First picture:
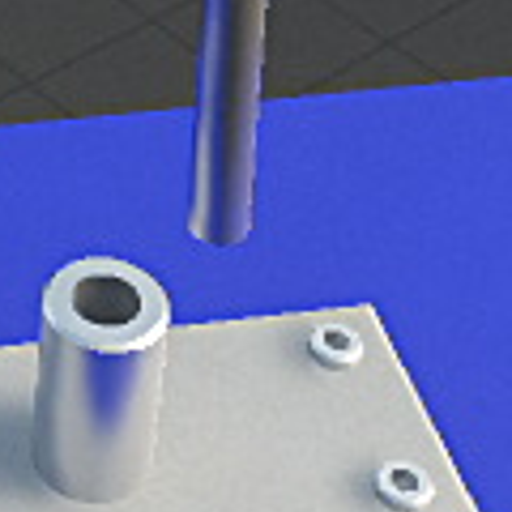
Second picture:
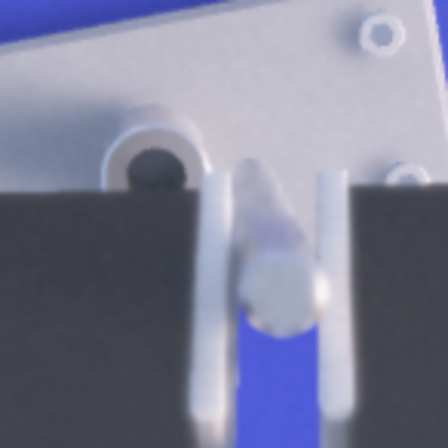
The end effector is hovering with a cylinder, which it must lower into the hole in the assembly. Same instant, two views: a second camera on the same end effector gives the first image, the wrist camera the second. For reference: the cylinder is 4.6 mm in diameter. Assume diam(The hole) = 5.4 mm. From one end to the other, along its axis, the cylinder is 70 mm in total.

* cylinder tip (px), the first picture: (217, 231)
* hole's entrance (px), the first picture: (105, 300)
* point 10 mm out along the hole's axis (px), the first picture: (115, 197)
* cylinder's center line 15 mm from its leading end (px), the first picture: (229, 61)
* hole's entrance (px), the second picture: (156, 178)
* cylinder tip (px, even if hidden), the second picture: (250, 184)
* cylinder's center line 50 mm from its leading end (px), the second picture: (270, 251)
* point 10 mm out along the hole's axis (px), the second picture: (157, 195)
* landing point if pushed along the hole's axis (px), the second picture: (246, 173)
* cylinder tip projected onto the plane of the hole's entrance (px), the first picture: (209, 299)
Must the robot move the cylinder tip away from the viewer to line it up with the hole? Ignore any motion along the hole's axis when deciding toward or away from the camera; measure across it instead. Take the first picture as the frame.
no
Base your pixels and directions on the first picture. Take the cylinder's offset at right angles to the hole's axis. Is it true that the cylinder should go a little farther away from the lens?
No
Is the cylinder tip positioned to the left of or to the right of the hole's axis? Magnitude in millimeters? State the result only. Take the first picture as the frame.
right, 8 mm
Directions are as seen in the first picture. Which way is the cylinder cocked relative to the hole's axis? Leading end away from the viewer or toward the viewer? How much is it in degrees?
toward, 3 deg
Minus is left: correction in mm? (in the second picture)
-8 mm
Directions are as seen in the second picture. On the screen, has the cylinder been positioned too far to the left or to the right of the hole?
It has been positioned too far to the right.
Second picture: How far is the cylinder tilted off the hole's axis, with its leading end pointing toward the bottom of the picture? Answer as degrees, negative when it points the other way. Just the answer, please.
4
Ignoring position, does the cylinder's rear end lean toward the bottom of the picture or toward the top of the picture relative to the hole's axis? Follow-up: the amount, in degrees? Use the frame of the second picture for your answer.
up, 4 deg
